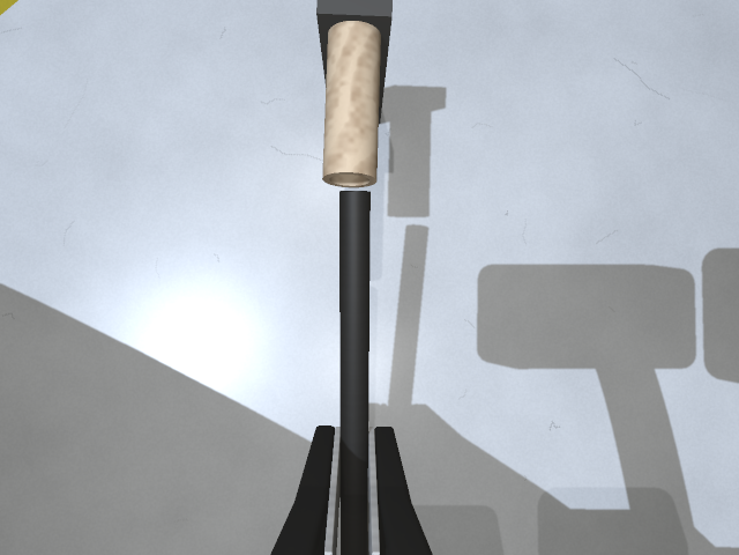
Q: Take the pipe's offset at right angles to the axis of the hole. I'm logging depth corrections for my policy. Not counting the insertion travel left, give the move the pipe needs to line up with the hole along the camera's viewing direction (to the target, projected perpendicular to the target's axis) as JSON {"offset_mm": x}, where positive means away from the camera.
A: {"offset_mm": 4.3}
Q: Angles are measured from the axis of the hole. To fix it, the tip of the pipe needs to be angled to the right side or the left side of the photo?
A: It needs to be angled to the right side.
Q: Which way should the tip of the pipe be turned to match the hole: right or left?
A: Right
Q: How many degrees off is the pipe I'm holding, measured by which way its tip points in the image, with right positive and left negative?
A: -1.8°
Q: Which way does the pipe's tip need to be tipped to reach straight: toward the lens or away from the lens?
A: Away from the lens, by 17.1°.
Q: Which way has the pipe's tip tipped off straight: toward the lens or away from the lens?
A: Toward the lens, by 17.1°.
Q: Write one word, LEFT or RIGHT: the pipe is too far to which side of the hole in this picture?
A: RIGHT
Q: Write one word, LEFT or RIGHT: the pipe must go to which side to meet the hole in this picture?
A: LEFT
